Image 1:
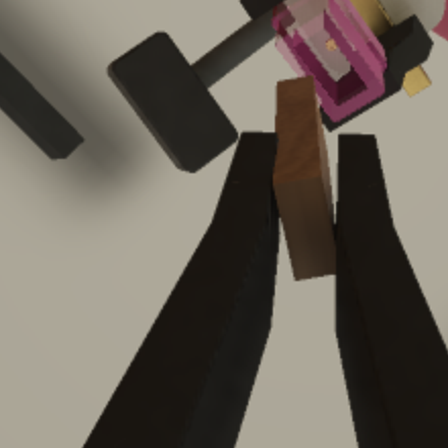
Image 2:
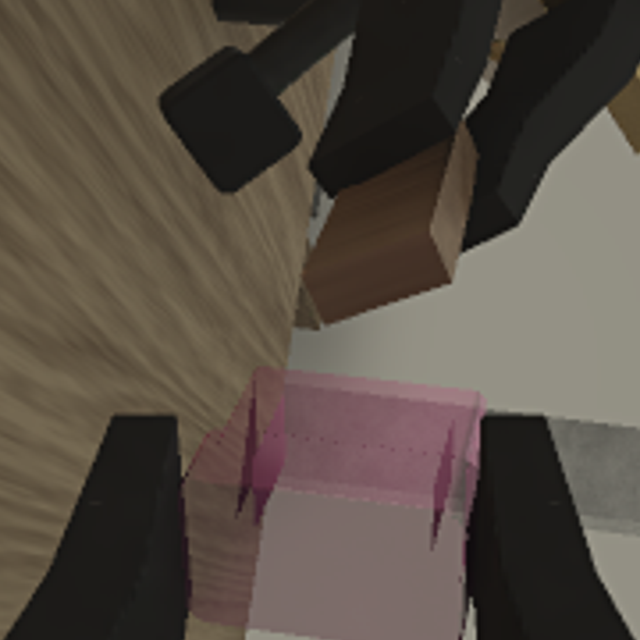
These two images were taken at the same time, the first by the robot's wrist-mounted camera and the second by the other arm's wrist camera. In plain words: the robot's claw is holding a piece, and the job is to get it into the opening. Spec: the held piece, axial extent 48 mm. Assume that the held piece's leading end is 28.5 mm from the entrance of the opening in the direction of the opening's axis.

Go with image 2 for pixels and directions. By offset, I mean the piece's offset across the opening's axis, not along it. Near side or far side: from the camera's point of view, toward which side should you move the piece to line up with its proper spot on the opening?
Far side
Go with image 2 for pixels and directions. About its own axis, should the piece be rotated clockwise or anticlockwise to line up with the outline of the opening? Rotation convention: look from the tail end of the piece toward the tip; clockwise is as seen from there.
Anticlockwise
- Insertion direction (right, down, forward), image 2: [-0.20, 0.53, -0.82]
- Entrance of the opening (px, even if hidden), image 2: [368, 436]
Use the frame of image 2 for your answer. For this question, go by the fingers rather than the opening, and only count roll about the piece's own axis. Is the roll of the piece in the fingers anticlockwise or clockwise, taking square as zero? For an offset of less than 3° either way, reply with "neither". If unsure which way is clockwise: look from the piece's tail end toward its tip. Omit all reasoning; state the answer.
Anticlockwise
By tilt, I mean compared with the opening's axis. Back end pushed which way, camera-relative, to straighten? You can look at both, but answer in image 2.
Toward the camera.
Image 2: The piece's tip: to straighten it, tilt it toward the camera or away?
Away, by 6°.
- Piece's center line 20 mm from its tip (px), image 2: [395, 222]
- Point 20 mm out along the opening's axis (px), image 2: [400, 347]
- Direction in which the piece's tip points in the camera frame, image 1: [-0.05, -0.38, 0.93]
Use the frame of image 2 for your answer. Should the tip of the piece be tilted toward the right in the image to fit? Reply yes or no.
no
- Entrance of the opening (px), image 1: [331, 68]
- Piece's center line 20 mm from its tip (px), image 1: [304, 157]
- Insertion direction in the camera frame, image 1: [-0.02, -0.47, 0.88]
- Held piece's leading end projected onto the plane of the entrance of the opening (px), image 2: [325, 398]
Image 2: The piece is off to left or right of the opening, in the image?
Left
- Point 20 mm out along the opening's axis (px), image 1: [332, 105]
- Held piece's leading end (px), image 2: [376, 279]
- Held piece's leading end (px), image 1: [302, 117]
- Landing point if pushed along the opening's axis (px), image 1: [304, 62]
